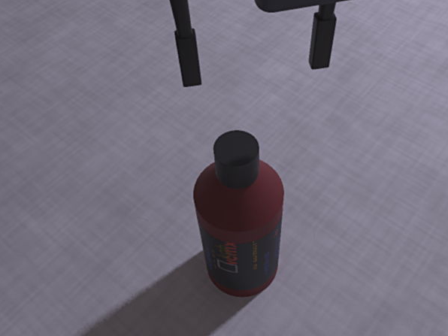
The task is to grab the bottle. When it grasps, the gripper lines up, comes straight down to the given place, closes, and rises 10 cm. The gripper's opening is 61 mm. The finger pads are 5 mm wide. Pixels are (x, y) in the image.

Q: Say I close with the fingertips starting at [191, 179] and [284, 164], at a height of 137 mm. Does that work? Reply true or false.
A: true
